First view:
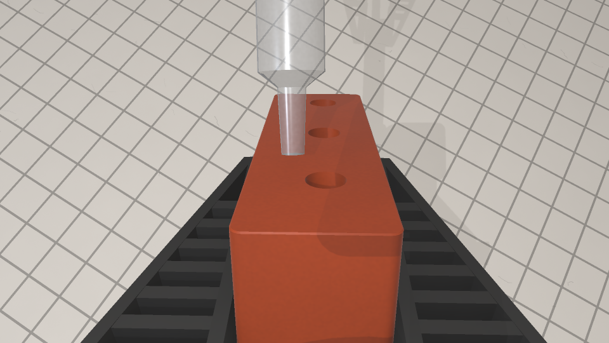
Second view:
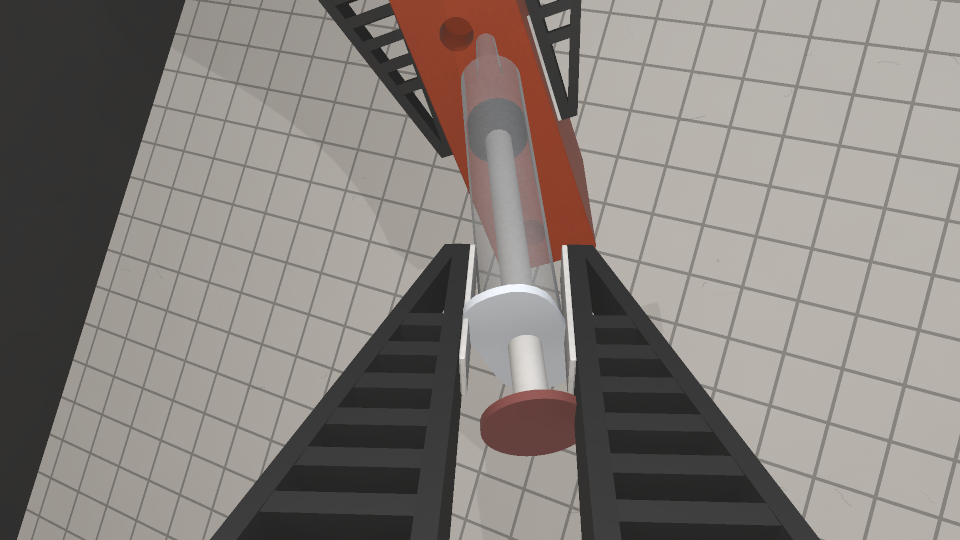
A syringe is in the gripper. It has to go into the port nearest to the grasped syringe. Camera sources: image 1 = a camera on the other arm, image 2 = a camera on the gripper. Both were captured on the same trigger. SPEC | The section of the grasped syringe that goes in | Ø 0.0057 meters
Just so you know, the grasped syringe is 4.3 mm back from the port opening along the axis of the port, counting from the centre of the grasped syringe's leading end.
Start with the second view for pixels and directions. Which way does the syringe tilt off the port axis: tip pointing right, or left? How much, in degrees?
9° left
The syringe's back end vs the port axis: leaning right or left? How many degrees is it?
9° right
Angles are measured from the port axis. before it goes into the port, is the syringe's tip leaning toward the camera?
yes
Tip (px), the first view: [293, 154]
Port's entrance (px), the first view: [325, 179]
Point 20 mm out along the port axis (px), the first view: [327, 79]
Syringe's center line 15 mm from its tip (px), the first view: [291, 78]
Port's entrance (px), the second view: [456, 34]
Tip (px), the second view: [485, 42]
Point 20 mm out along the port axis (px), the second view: [449, 62]
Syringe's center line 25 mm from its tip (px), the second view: [493, 104]
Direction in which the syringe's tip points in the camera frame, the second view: [-0.06, -0.74, 0.67]
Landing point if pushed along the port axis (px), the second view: [486, 36]
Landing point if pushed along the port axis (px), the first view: [293, 173]
